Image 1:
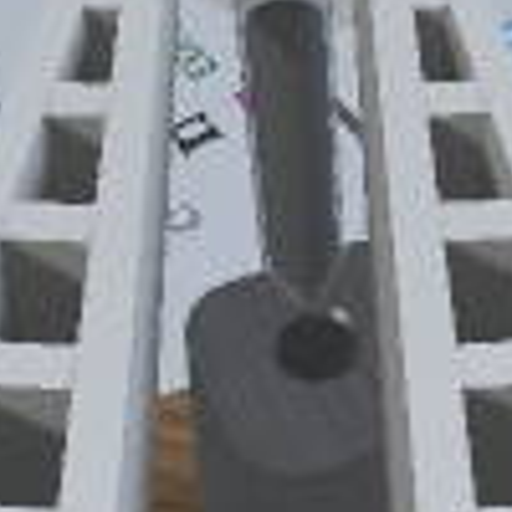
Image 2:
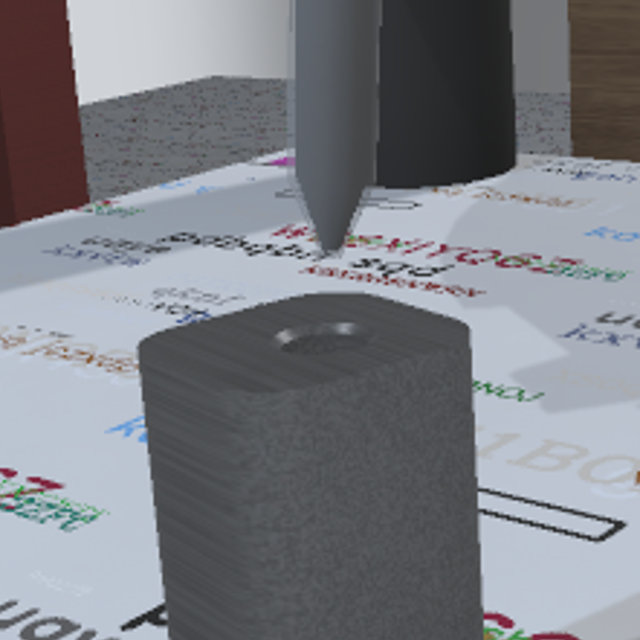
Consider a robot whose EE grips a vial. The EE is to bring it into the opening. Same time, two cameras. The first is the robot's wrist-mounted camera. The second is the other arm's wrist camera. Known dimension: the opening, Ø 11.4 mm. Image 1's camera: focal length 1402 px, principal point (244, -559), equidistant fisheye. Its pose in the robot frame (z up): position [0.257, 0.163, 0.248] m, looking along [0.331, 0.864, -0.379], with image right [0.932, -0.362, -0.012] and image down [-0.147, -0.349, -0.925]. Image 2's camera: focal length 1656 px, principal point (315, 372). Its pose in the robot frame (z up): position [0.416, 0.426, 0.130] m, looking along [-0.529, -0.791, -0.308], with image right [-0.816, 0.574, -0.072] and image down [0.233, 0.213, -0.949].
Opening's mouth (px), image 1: (315, 343)
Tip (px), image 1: (306, 299)
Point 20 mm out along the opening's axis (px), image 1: (319, 267)
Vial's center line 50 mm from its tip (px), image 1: (285, 34)
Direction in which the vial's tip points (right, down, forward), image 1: [0.07, 0.95, 0.29]
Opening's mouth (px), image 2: (324, 338)
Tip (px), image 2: (330, 255)
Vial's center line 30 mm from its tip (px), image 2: (334, 11)
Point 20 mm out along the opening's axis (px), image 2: (312, 182)
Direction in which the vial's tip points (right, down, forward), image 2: [-0.01, 0.93, 0.38]
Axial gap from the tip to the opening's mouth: 10.8 mm
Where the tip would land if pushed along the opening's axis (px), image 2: (336, 338)
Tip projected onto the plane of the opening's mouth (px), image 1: (305, 338)
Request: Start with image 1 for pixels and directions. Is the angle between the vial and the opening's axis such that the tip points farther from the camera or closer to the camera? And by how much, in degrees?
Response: Closer, 5 degrees
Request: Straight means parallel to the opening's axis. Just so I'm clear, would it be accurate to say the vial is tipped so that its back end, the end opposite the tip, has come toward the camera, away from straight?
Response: No
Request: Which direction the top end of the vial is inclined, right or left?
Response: It is inclined to the left.
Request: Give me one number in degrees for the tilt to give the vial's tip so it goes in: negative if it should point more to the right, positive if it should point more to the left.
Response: +4°
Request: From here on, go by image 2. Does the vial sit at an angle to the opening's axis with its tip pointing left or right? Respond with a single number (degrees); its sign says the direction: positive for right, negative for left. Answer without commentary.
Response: -5
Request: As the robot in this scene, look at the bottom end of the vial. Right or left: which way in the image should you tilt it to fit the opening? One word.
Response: right
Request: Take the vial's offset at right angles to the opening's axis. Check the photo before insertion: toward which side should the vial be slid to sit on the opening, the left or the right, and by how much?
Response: The left, 1.6 mm
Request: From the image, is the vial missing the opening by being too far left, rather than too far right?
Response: No
